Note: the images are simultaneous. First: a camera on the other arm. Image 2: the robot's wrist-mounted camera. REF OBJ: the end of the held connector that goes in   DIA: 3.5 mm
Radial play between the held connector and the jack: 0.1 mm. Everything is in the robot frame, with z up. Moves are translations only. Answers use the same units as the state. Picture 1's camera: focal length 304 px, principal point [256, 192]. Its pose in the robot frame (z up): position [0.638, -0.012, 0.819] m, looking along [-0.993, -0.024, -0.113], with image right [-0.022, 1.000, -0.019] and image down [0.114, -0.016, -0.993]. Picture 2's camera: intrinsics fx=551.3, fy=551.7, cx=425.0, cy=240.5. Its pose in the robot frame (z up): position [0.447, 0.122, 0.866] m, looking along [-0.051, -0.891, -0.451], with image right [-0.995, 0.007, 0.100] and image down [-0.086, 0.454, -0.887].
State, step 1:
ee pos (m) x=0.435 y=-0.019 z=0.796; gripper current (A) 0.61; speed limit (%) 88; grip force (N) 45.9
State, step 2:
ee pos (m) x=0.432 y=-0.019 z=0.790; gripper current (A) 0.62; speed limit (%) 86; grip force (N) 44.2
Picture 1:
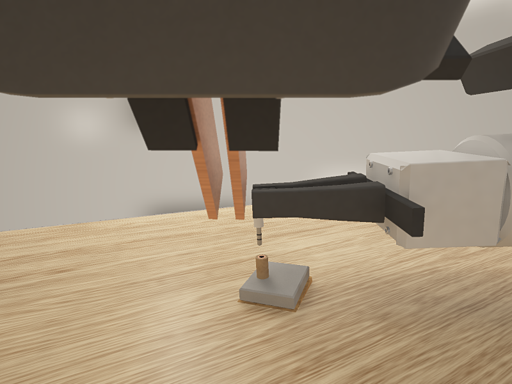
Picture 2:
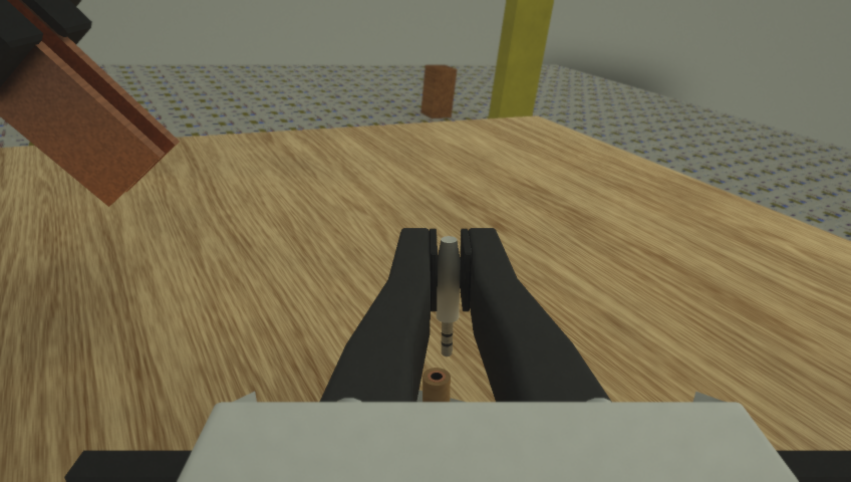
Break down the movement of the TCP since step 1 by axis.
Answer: x=-0.003 y=0.000 z=-0.006
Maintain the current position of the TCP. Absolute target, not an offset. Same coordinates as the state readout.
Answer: x=0.432 y=-0.019 z=0.790
